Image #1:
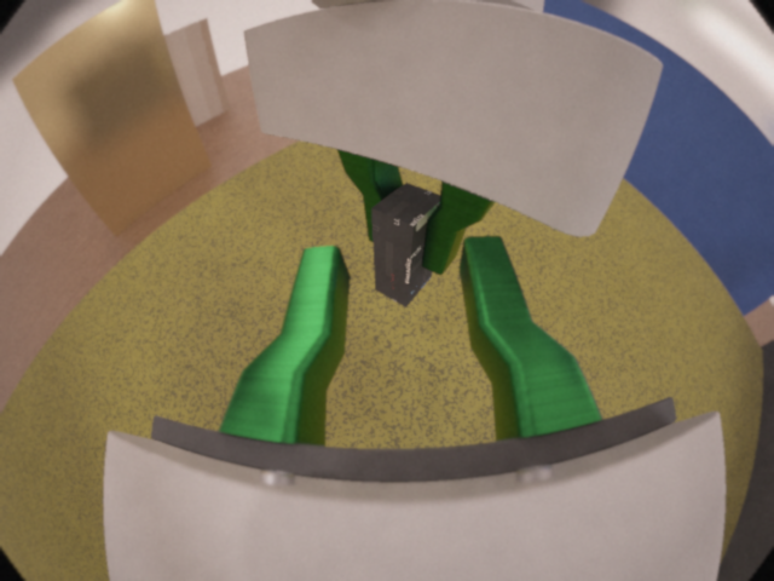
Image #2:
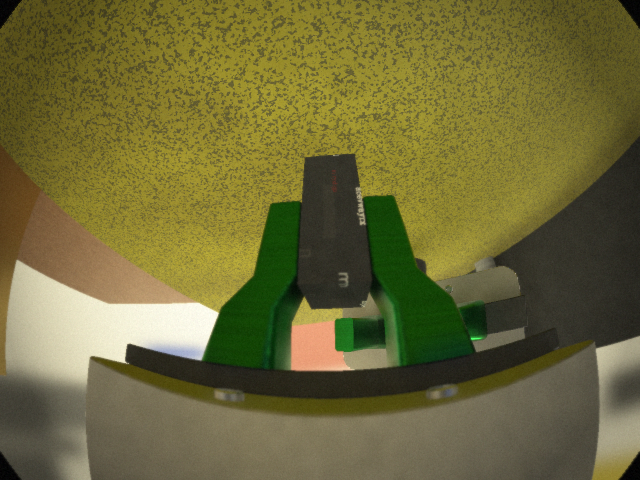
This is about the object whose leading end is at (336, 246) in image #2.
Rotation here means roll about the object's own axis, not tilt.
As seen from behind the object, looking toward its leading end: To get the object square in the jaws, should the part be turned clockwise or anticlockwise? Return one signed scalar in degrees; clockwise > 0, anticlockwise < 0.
0
